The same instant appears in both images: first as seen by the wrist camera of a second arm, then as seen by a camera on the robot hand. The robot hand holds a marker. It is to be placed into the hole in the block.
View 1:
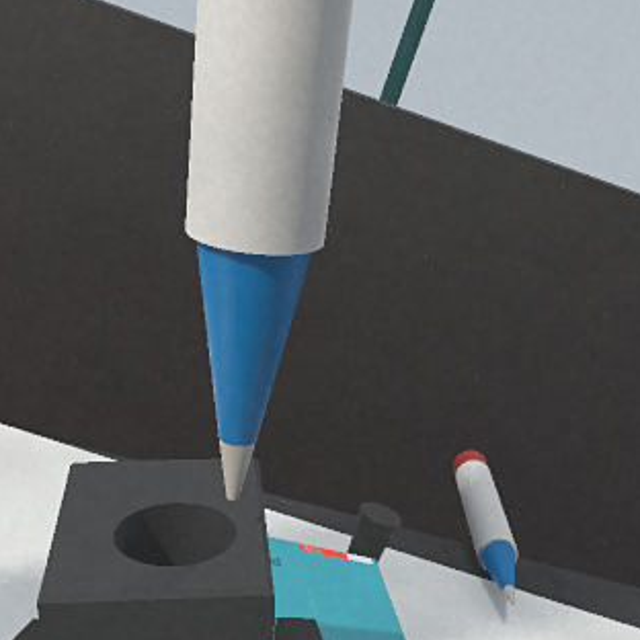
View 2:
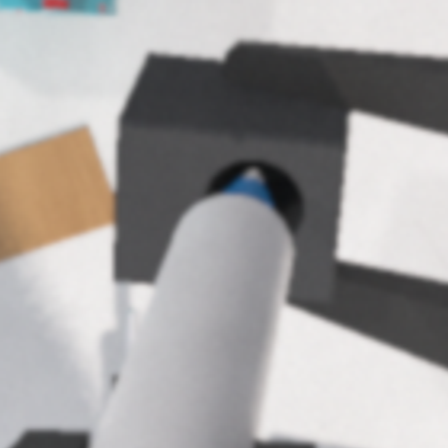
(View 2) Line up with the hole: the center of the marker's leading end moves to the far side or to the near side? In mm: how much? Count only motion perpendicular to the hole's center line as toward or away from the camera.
far side, 8.6 mm

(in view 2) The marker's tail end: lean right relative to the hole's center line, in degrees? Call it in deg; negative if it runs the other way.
-1.1

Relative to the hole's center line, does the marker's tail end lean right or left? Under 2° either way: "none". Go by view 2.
none

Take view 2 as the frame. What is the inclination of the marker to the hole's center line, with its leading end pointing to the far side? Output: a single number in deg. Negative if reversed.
5.2

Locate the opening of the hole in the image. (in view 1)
[175, 533]

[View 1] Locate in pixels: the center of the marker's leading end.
[232, 497]

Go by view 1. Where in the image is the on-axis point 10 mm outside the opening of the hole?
[172, 473]

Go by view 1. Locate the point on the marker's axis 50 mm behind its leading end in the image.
[263, 140]

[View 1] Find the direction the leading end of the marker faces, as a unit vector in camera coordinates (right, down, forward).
[-0.10, 0.87, 0.48]

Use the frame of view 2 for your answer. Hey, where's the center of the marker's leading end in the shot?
[254, 175]

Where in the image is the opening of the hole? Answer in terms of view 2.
[253, 206]

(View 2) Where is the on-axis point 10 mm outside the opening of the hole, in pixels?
[248, 230]

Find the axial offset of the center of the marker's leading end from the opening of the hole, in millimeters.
5.8 mm

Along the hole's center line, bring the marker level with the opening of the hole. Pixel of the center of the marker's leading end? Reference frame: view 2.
[257, 162]

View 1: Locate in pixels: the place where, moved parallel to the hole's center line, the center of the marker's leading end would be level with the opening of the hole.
[233, 531]

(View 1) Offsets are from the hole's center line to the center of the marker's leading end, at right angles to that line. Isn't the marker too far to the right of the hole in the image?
Yes
